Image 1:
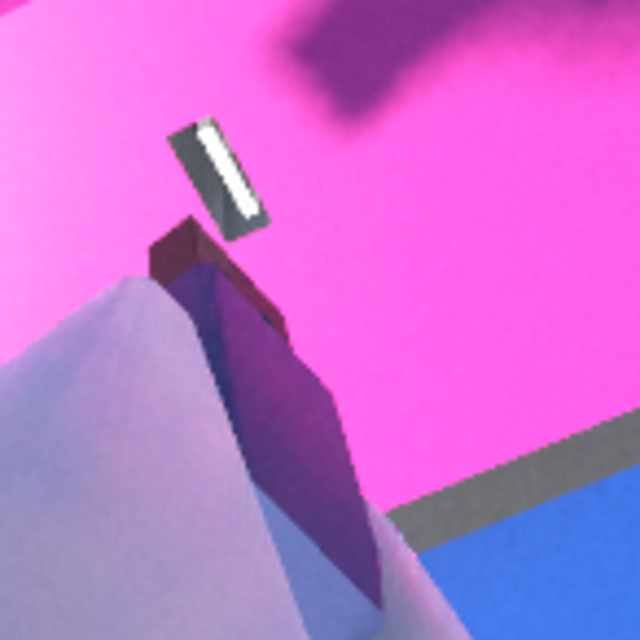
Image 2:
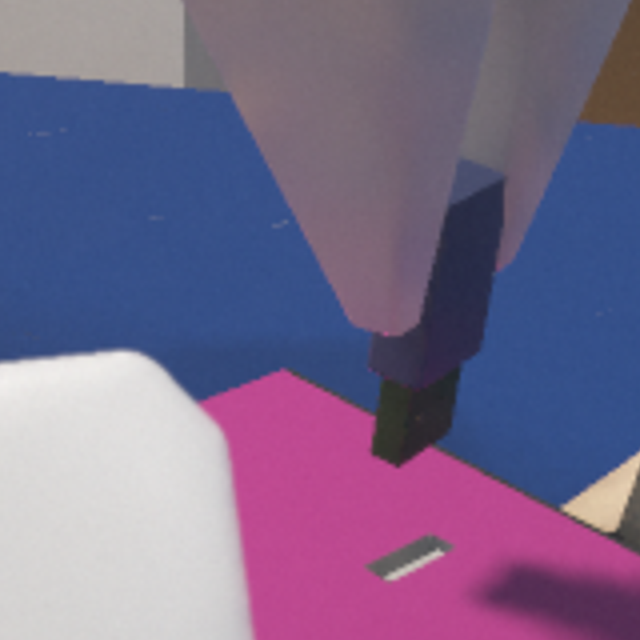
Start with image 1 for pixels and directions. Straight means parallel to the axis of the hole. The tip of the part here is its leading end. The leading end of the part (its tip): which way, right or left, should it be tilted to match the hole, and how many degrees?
Right, 4°
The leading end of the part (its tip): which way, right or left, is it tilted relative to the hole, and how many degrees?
Left, 4°
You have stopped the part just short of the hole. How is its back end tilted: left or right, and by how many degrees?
Right, 4°
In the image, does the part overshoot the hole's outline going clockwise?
No.
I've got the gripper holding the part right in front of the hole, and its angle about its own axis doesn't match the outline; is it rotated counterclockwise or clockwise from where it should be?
It's rotated 12° counterclockwise from where it should be.
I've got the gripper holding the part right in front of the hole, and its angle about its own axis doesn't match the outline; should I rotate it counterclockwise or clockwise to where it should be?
Rotate it 12° clockwise.
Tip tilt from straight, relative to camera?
5° away from the camera.
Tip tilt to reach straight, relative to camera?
5° toward the camera.
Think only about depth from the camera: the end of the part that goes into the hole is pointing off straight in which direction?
Away from the camera
